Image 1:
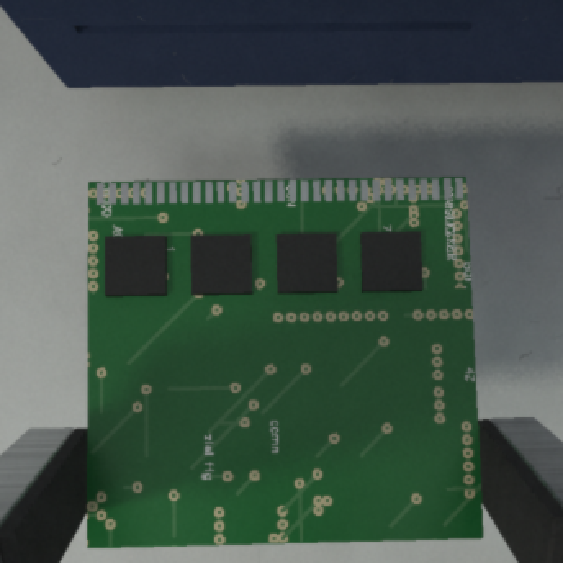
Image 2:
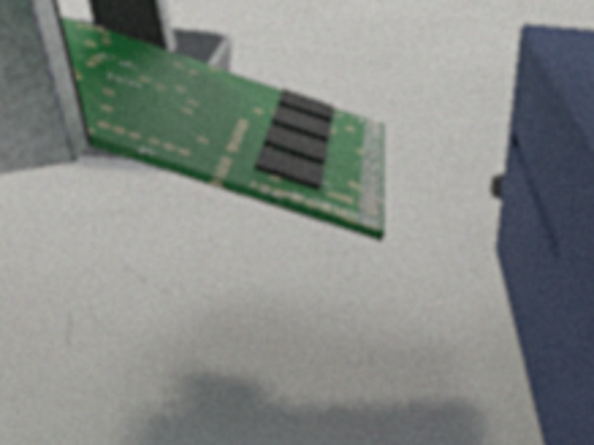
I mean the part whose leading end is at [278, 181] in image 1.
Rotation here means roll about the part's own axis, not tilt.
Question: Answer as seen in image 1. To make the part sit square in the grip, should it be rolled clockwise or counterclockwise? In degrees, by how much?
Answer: 0°
